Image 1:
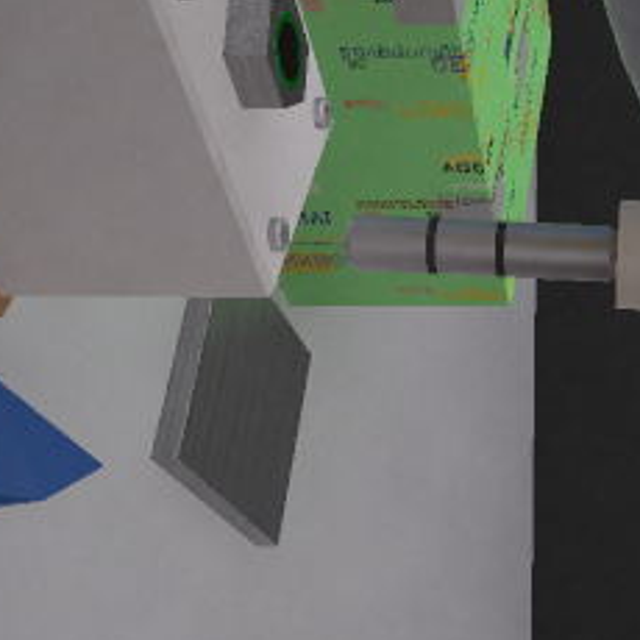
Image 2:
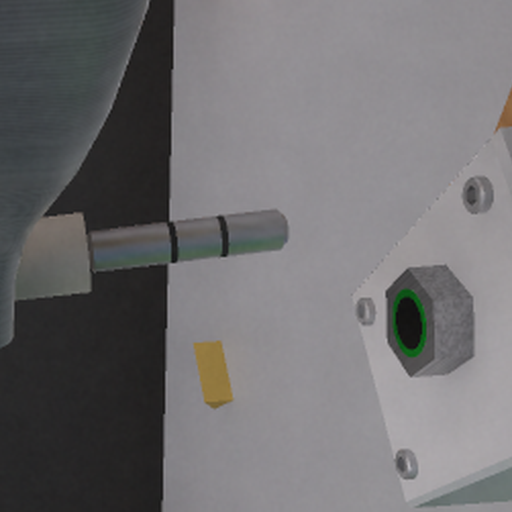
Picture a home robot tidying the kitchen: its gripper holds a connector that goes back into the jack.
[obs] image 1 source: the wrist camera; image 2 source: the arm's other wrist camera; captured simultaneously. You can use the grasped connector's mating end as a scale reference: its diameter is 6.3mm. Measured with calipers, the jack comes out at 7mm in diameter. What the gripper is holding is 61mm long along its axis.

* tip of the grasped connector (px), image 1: (349, 241)
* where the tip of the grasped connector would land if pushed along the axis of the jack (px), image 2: (342, 223)
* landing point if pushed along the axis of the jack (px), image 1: (269, 241)
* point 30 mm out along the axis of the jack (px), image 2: (177, 341)

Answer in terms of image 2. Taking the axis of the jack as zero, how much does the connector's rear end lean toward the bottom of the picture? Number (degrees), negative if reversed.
2

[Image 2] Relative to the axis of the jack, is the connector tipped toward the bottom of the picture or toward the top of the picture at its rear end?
down
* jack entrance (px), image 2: (408, 323)
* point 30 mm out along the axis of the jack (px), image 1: (547, 53)

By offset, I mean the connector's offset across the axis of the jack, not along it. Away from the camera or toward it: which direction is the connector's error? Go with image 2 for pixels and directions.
Away from the camera.

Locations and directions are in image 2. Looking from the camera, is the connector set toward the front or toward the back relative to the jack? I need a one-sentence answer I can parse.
It is set toward the back.

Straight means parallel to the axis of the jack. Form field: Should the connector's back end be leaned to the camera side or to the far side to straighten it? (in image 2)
The back end should be leaned 3° to the camera side.

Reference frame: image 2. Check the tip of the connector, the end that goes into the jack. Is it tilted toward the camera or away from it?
Toward the camera
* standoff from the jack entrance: 9 mm
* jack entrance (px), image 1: (288, 50)
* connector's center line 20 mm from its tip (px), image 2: (151, 244)
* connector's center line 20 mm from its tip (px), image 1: (529, 250)
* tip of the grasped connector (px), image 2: (284, 228)
